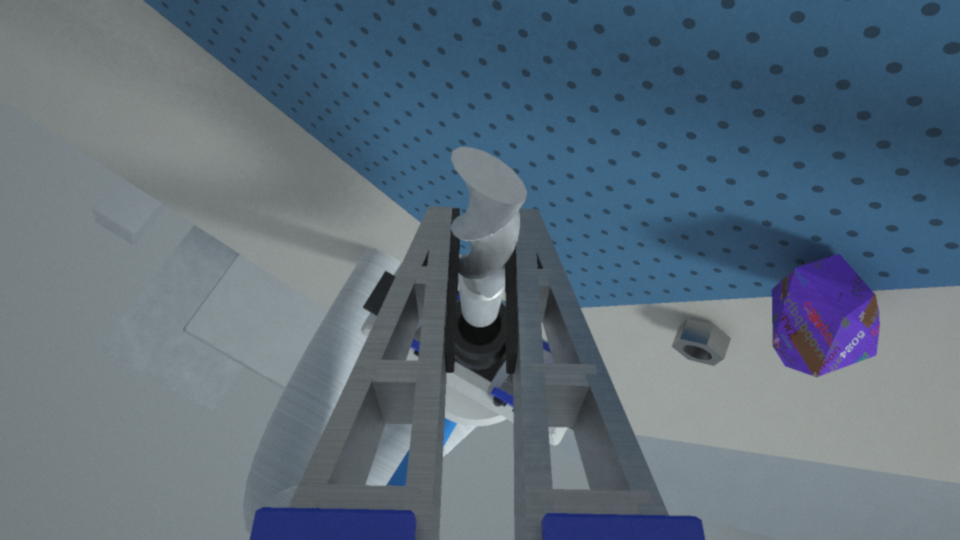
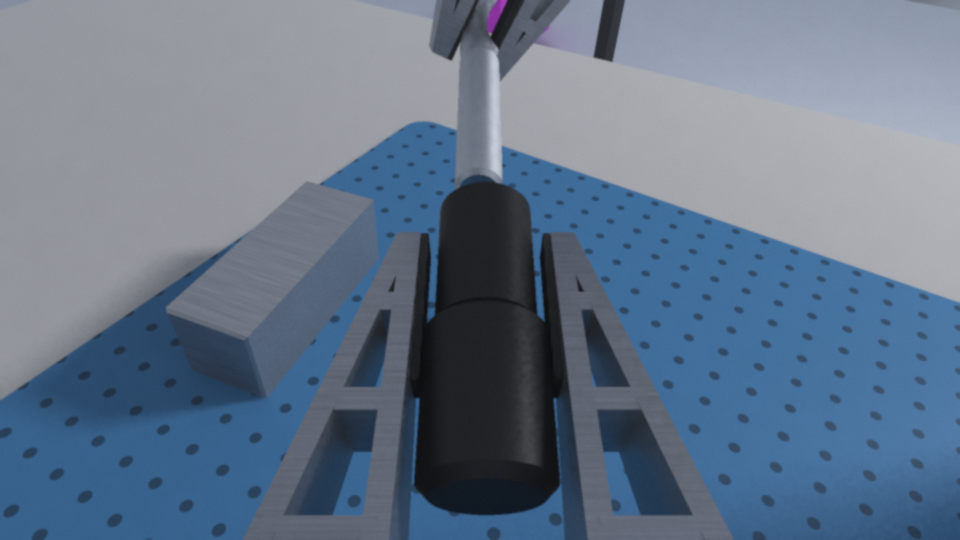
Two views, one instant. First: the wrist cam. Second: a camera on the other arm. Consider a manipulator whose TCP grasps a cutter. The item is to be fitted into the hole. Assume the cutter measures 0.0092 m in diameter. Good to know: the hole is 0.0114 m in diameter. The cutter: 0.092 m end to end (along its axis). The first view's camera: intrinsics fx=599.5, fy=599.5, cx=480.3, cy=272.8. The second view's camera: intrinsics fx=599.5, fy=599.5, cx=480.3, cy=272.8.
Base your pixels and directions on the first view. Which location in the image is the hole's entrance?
[479, 323]
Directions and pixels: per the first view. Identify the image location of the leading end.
[480, 309]
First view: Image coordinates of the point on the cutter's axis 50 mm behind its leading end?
[482, 265]
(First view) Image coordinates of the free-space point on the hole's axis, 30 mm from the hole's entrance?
[480, 305]
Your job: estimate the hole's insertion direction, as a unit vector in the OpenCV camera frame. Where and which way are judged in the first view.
[-0.01, 0.21, 0.98]
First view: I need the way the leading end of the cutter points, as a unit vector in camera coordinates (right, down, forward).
[-0.01, 0.21, 0.98]
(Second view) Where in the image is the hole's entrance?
[485, 214]
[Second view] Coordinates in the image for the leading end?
[478, 188]
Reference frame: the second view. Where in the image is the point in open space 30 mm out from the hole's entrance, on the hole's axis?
[484, 109]
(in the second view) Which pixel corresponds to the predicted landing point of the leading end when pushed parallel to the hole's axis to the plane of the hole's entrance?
[478, 222]
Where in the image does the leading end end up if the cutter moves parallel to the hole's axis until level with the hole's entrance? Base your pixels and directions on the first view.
[479, 314]
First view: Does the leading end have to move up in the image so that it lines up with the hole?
no
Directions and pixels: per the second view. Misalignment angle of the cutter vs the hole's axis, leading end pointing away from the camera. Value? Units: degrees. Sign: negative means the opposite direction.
0
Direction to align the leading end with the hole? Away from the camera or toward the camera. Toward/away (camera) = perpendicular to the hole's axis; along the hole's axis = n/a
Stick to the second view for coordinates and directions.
toward
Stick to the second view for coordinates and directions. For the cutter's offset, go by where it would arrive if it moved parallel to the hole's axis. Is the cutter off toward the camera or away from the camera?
away from the camera
